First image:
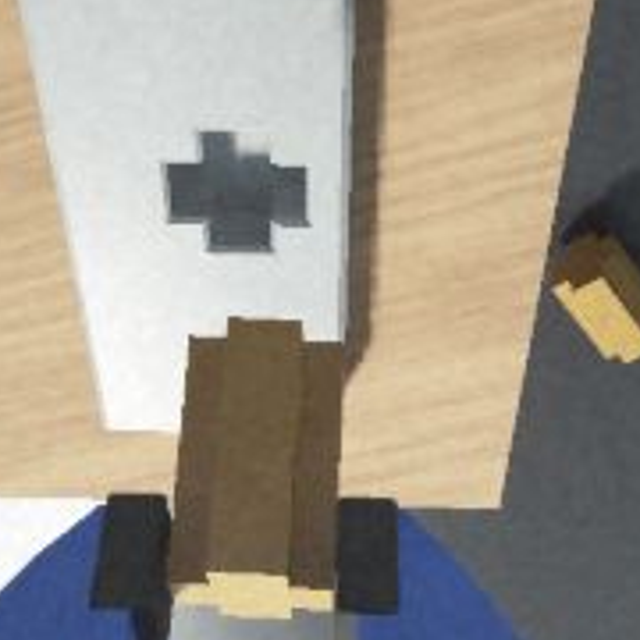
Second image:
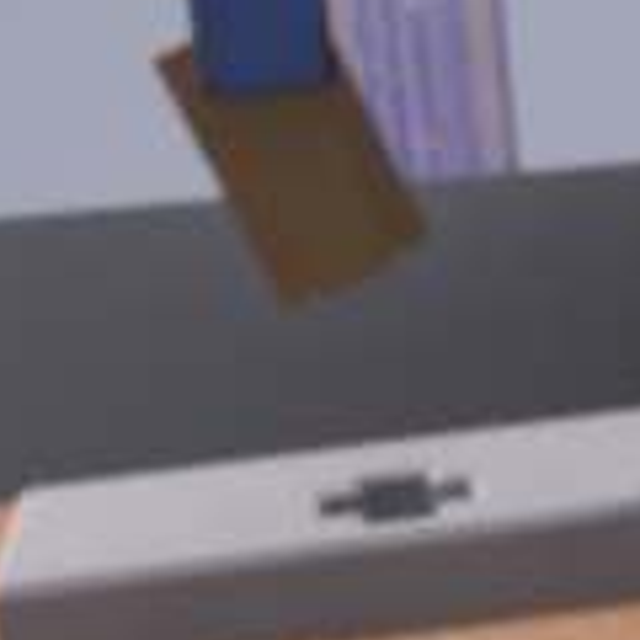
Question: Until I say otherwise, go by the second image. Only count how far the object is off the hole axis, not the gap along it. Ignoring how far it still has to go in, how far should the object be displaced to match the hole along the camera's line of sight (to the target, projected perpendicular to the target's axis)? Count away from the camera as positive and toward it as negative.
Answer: +5.7 mm

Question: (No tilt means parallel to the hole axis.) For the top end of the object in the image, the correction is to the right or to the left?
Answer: right

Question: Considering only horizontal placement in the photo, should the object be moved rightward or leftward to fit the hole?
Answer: It should be moved rightward.

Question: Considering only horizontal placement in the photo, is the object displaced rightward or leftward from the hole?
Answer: It's displaced leftward.
